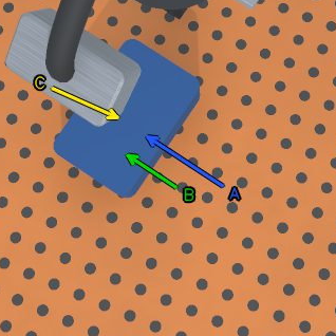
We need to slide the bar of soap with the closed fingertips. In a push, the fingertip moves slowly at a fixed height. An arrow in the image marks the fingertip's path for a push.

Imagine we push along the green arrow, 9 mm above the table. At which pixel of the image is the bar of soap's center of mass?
(129, 119)

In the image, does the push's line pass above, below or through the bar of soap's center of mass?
Below it

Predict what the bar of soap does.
It slides, and turns clockwise by about 15° (seen from above).
